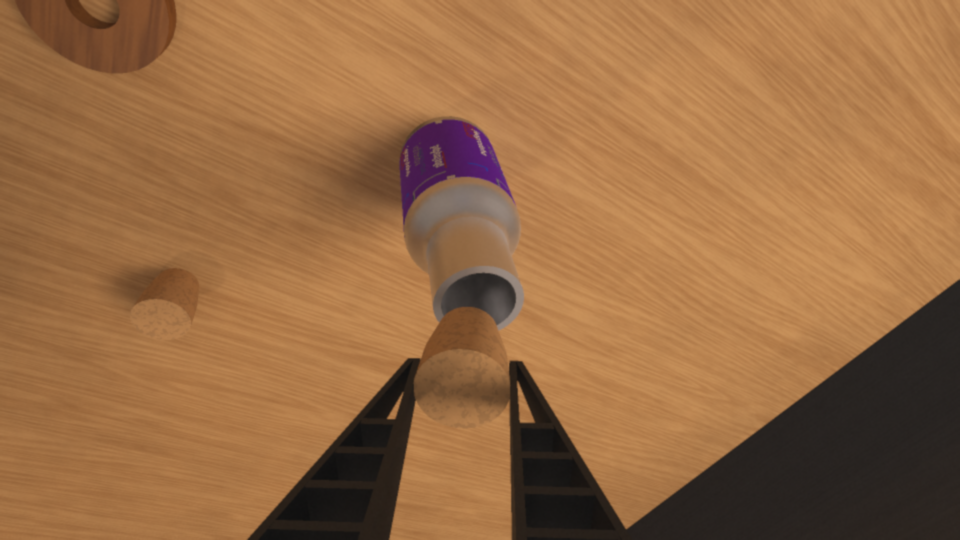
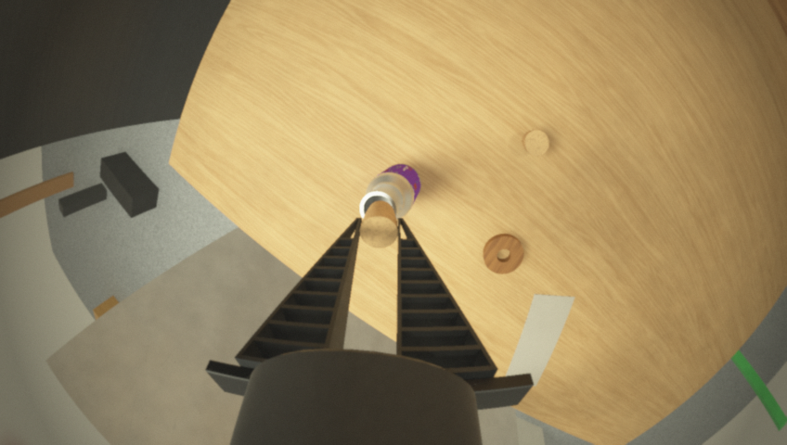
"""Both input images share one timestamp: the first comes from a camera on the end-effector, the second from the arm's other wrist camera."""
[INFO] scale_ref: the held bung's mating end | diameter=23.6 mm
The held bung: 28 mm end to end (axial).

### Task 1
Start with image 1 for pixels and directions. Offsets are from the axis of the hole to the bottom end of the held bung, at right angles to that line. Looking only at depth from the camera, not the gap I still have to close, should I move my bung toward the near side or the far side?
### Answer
Toward the near side.

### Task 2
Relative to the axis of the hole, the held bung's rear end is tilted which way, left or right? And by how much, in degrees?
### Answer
8.3° left

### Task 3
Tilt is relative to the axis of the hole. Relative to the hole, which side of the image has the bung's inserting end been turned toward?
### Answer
Right

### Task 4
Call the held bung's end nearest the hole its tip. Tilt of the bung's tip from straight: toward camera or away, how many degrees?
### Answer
Away, 13.8°

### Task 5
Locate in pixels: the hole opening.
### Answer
[478, 303]

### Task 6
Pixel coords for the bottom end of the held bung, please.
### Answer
[467, 333]

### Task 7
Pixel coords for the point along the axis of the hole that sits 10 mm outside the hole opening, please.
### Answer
[483, 324]

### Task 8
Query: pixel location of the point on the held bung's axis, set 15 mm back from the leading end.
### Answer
[464, 362]

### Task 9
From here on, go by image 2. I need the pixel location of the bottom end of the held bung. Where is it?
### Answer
[381, 211]

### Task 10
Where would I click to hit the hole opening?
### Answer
[378, 210]

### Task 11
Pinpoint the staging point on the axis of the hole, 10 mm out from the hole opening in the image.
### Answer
[374, 214]

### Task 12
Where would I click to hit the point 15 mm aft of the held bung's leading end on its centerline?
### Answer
[379, 222]

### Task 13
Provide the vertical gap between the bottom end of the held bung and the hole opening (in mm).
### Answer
11

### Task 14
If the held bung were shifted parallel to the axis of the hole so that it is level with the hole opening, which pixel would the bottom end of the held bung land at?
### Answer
[384, 207]

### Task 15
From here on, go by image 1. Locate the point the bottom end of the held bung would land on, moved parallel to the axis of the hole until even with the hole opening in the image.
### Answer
[463, 309]

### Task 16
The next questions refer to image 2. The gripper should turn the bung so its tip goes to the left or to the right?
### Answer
So the tip goes to the right.
